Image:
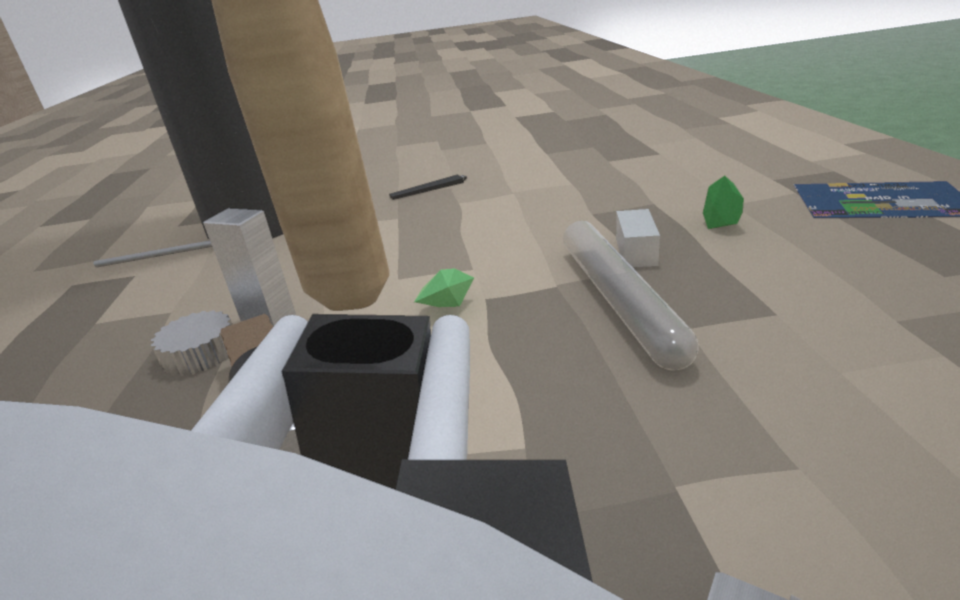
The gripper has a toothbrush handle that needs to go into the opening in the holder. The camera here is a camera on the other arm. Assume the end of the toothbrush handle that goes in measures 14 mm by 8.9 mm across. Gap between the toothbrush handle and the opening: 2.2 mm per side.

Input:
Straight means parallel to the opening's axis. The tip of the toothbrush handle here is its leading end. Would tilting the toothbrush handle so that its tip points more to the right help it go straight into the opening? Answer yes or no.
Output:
no
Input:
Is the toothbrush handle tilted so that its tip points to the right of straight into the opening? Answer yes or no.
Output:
yes
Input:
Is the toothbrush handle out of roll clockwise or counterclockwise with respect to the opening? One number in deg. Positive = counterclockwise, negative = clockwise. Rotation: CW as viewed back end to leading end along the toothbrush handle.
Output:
1
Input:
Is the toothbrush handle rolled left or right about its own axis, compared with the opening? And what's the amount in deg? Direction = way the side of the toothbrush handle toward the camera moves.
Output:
1 deg right
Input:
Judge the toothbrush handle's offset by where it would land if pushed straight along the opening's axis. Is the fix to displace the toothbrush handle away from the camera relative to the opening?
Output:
Yes
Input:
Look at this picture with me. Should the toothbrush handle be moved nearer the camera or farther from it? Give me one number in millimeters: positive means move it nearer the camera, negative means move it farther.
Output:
-1.8 mm
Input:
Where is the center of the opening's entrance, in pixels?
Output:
x=360, y=339
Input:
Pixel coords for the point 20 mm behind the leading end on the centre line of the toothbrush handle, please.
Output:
x=318, y=184
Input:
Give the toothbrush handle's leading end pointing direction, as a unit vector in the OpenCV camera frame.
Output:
[0.13, 0.84, 0.53]
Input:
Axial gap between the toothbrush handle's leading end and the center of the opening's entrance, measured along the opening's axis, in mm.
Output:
9.0 mm
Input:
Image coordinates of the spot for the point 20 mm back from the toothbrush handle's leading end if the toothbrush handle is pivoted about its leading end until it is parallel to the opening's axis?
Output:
x=335, y=182
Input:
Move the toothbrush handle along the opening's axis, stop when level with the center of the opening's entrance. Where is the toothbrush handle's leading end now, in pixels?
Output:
x=358, y=346
